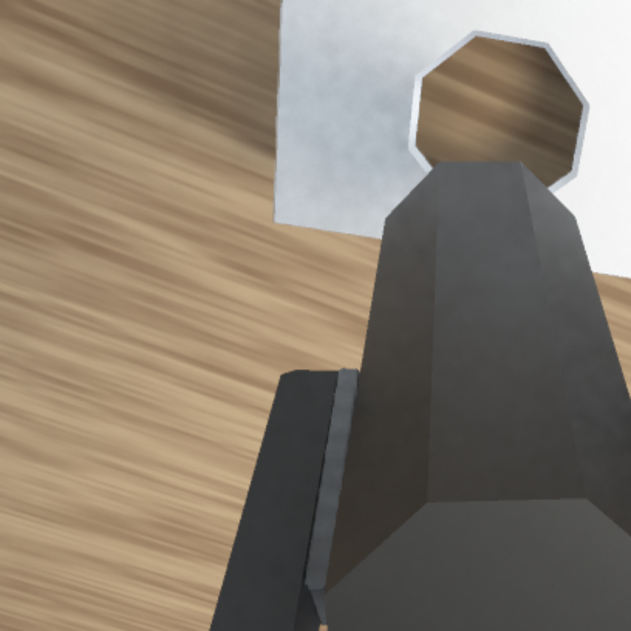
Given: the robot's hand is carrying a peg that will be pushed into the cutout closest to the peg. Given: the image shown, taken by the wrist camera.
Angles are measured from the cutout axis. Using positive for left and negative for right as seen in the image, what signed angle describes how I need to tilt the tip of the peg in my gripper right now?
-3°
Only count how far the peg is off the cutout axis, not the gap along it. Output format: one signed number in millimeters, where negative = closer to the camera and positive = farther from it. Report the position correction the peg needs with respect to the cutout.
-8.6
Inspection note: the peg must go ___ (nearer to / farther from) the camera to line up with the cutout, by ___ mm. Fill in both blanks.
Nearer to, 8.6 mm
